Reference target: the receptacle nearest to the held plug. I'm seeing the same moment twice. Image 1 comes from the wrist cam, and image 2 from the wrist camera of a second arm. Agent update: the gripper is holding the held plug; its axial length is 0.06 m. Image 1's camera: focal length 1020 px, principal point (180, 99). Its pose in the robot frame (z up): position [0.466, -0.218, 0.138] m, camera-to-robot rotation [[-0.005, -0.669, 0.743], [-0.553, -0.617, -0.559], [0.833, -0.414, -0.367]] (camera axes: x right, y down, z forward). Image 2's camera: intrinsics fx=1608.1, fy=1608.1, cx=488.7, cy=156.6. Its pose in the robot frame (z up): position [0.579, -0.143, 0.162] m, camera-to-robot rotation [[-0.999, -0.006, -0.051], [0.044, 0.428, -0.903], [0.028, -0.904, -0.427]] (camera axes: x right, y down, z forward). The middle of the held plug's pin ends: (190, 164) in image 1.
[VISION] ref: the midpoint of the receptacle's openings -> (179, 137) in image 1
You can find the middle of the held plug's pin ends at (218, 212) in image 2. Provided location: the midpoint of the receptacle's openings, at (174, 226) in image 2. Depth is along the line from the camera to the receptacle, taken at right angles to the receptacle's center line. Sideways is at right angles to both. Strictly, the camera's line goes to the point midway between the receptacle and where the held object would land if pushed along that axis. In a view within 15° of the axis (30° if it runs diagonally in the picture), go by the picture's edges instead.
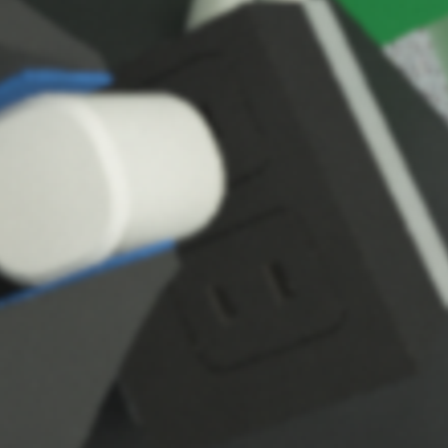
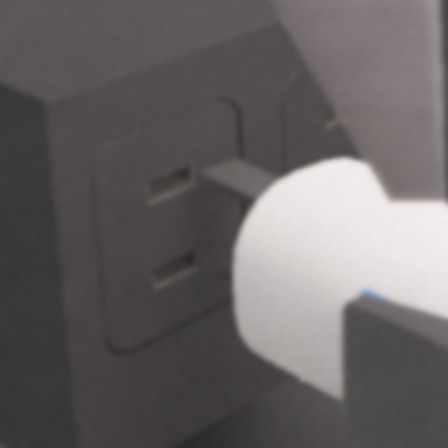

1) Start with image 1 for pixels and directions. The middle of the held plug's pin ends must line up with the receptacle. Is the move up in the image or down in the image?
up
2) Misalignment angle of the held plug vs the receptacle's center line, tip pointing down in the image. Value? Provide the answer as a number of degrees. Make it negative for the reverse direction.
5
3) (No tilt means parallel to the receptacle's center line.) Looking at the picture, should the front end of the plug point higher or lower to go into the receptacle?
higher
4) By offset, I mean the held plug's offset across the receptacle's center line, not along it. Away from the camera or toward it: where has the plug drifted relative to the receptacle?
Toward it
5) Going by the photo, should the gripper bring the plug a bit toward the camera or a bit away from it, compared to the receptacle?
A bit away from the camera, 1.1 mm.
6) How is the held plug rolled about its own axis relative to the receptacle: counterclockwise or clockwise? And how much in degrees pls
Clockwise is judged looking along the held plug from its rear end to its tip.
clockwise, 2 degrees
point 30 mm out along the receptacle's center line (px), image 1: (114, 160)
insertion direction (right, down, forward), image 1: [0.36, -0.09, 0.93]
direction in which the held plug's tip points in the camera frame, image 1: [0.37, 0.00, 0.93]
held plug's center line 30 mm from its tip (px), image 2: (367, 286)
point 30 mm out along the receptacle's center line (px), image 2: (336, 303)
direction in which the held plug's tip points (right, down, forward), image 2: [-0.72, -0.28, 0.63]
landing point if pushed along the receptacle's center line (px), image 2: (206, 207)
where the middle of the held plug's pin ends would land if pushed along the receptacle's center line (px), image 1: (194, 163)
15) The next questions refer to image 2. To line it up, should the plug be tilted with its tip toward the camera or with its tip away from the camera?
Tilt it 5° with its tip toward the camera.
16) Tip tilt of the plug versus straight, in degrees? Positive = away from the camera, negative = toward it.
+5°
